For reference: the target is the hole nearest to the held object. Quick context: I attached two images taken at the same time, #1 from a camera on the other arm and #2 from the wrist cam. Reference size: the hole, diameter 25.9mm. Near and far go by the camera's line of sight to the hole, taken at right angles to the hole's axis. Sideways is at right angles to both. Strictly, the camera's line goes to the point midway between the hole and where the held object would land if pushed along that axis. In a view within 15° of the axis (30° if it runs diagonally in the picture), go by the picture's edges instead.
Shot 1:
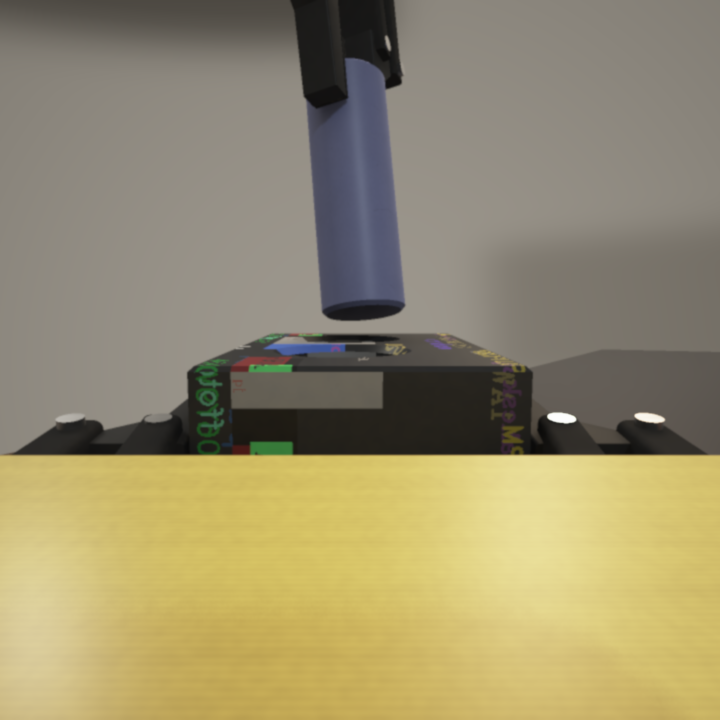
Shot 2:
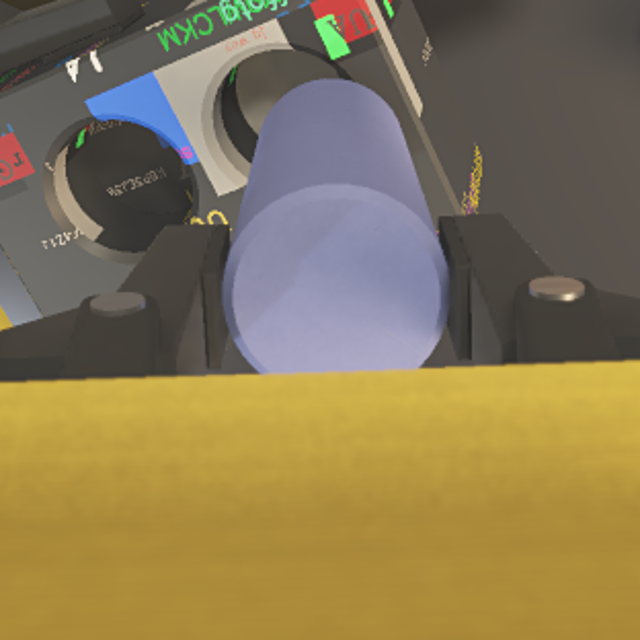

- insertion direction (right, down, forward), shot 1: [0.00, 0.99, 0.11]
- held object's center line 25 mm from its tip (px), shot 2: (332, 188)
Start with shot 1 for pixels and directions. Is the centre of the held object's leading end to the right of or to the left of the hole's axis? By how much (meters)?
0.0049 m right
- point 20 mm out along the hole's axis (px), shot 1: (346, 263)
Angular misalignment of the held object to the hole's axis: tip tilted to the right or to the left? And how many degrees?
5 degrees right
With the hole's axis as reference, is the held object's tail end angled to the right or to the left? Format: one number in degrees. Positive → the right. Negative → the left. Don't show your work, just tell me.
-5
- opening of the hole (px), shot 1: (346, 338)
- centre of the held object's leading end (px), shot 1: (364, 313)
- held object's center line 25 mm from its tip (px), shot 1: (356, 228)
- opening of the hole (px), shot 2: (284, 126)
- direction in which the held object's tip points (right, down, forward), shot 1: [0.08, 0.99, -0.12]
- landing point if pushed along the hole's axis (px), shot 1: (363, 336)
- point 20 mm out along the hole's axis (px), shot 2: (258, 173)
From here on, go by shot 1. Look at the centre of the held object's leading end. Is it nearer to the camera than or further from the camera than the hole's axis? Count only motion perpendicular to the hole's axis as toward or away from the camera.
further
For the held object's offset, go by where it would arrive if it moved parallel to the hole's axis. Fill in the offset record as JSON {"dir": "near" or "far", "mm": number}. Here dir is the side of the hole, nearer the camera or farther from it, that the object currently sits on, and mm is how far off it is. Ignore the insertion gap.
{"dir": "far", "mm": 7.6}
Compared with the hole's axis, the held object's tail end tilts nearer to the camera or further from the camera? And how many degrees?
13 degrees further
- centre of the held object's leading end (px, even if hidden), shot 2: (331, 149)
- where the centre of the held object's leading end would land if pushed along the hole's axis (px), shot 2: (337, 135)
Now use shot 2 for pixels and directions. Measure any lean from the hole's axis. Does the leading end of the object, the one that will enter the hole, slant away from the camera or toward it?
away
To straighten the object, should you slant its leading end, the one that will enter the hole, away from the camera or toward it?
toward
